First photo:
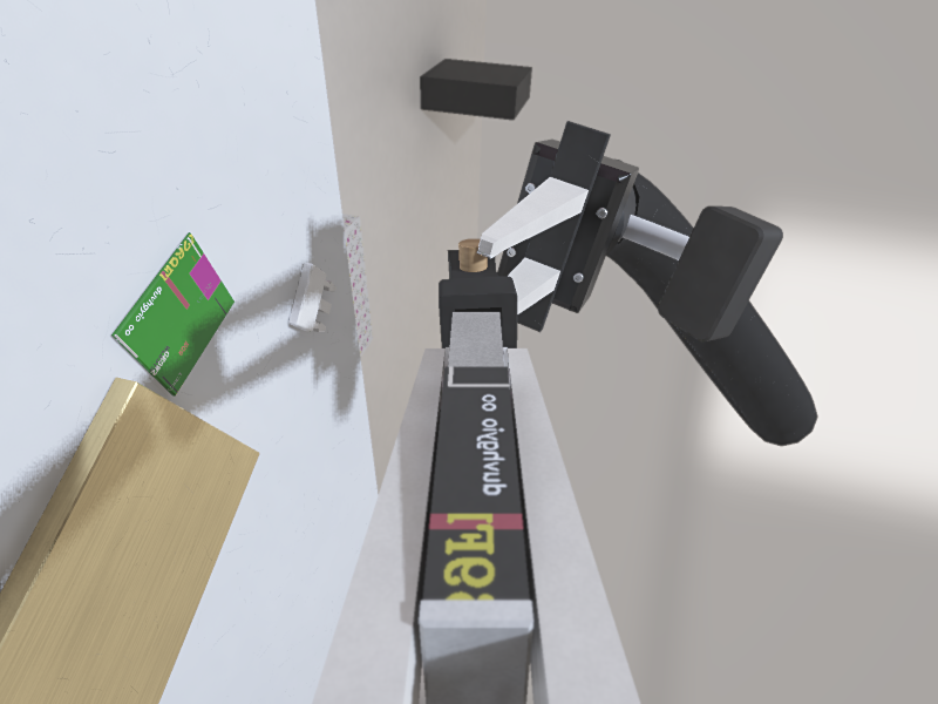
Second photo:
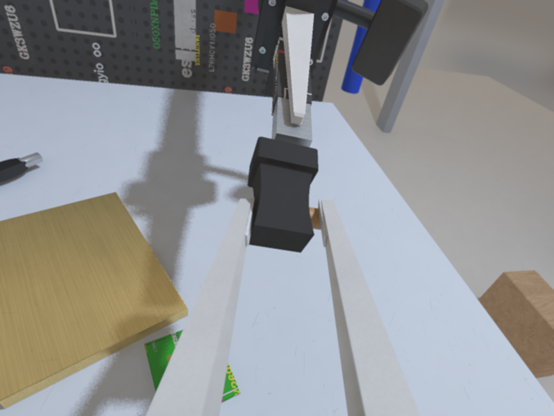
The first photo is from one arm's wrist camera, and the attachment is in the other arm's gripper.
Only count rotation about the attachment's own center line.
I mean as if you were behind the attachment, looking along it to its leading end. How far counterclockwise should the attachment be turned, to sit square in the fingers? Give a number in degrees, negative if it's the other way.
+15.9
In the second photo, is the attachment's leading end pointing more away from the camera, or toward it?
Away
